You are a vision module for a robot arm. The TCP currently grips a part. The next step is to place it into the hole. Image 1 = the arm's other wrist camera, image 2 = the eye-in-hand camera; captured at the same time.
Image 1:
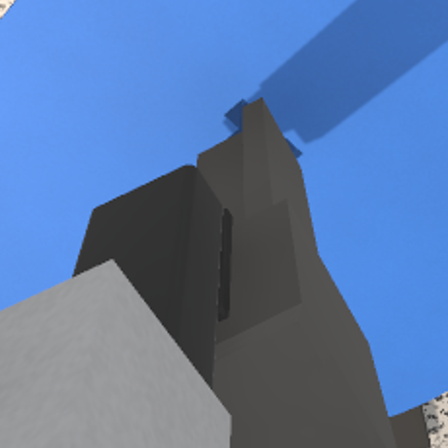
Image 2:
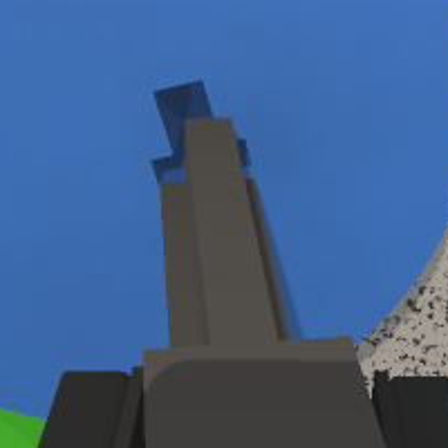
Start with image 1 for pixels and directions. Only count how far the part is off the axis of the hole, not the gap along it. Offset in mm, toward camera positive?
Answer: 4.2 mm
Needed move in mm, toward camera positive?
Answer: -4.2 mm
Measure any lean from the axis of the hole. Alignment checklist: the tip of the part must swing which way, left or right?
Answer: right
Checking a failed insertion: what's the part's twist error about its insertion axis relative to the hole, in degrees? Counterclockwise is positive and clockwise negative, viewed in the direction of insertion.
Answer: -16°
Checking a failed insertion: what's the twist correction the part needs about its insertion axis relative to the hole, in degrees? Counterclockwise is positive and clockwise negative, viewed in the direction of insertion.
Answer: 16°
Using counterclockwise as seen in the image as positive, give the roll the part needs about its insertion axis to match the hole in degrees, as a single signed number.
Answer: 16
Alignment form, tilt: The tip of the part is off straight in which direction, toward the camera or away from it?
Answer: The tip is off straight by 12° away from the camera.
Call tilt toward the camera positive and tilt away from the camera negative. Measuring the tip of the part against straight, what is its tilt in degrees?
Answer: -12°
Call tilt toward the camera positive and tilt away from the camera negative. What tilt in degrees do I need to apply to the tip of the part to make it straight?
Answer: +12°
